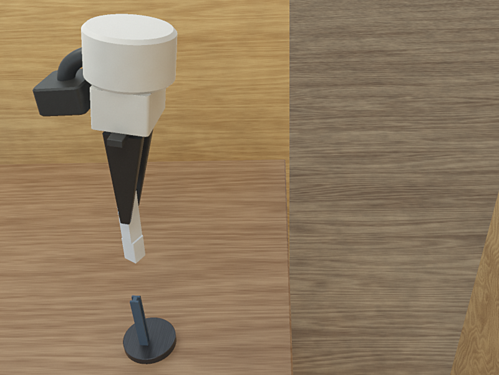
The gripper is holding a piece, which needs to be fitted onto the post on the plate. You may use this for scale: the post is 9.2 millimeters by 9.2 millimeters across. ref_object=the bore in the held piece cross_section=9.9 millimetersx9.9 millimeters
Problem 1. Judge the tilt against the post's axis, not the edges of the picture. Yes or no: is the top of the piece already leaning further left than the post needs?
no

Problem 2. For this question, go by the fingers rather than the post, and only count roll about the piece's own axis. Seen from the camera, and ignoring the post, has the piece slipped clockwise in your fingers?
Yes

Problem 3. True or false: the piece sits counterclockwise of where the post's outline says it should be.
False.

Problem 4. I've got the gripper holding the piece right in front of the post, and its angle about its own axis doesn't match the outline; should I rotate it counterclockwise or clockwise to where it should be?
Rotate it 26.4° counterclockwise.

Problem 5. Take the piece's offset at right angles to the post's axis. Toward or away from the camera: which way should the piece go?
Away from the camera

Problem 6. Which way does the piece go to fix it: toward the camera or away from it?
Away from the camera, 3.5 mm.

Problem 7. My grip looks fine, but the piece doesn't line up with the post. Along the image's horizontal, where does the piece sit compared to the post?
To the right of it.

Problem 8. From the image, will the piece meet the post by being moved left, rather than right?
Yes

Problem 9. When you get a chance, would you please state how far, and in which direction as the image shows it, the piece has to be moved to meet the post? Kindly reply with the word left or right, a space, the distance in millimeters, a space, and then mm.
left 8.8 mm
